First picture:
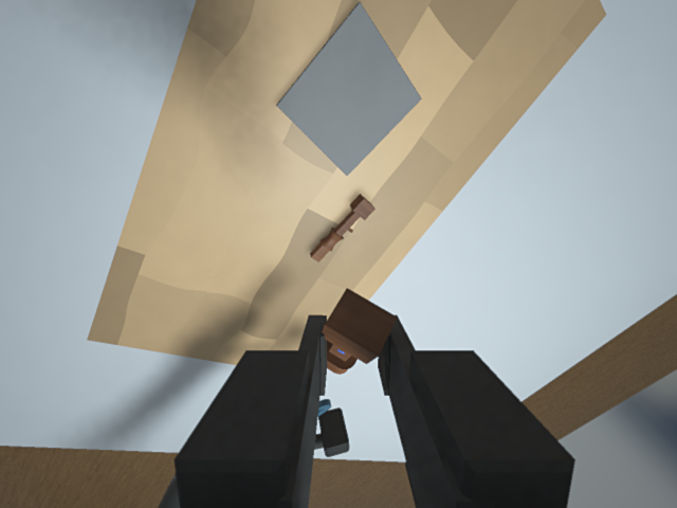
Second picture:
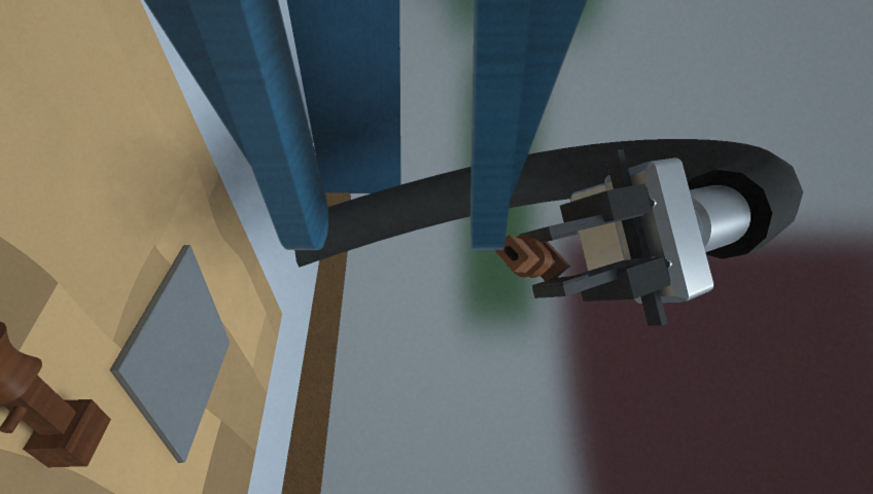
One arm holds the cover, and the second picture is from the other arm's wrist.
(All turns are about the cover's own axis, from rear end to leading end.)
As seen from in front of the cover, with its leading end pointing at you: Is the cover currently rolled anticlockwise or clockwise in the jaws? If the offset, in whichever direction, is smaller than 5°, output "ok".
Anticlockwise
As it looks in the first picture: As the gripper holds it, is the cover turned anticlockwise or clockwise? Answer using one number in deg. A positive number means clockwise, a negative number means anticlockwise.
29.5
